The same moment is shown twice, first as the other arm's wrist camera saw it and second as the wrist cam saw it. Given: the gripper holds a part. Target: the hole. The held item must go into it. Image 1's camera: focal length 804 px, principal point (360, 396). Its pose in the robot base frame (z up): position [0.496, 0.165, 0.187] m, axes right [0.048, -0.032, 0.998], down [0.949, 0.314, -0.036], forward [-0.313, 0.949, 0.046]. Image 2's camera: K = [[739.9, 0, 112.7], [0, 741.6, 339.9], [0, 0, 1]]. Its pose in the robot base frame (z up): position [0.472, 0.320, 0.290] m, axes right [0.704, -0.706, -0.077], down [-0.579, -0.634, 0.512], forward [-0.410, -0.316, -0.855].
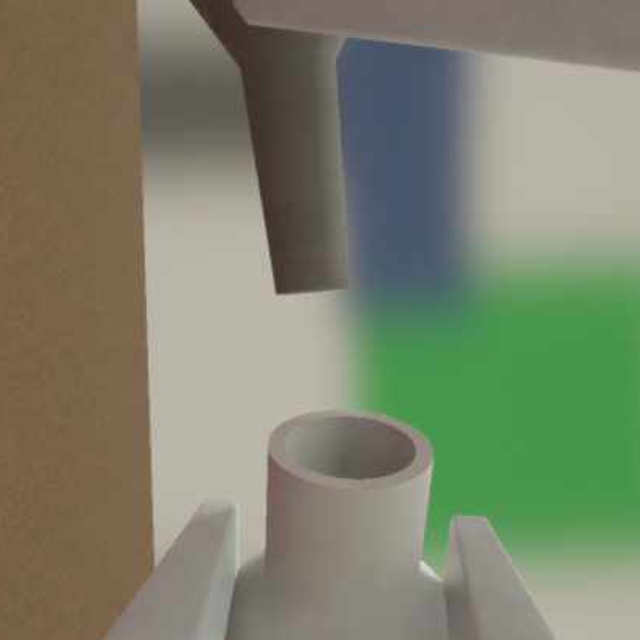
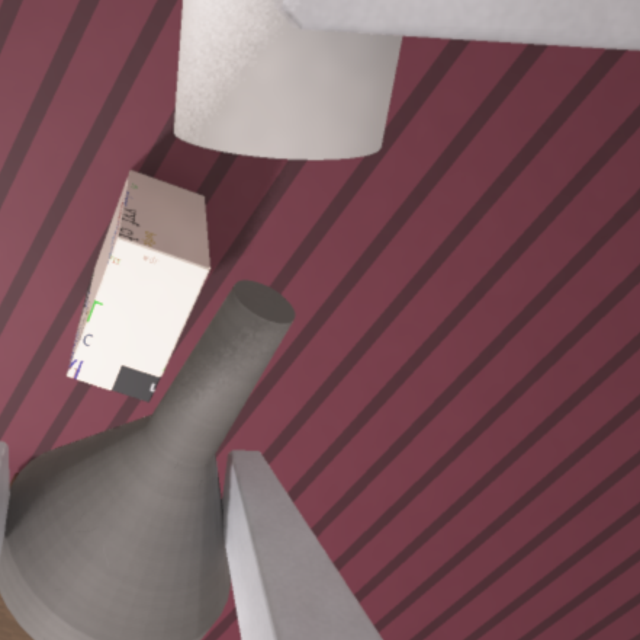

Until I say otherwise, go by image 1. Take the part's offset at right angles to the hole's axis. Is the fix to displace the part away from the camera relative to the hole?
Yes

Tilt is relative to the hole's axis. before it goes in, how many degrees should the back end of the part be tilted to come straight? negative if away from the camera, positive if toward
+19.5°

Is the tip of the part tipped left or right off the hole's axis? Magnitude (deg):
9.7° right

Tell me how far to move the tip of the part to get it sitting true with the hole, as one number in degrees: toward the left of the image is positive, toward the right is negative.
9.7°

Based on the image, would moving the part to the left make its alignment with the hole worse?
Yes

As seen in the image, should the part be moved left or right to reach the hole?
Right
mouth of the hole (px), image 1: (351, 445)
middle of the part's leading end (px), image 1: (312, 290)
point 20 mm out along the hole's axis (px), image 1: (359, 329)
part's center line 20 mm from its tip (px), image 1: (297, 149)
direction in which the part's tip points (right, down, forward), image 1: [0.11, 0.99, 0.09]
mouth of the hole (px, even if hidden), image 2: (275, 136)
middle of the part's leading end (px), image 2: (264, 301)
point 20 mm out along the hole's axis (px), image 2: (256, 278)
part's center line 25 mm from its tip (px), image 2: (197, 411)
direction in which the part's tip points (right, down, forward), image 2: [0.36, -0.74, -0.56]
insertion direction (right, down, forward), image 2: [0.04, -0.90, -0.44]
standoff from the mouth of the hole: 26.5 mm
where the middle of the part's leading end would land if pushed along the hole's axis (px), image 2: (288, 127)
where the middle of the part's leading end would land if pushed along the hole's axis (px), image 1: (305, 452)
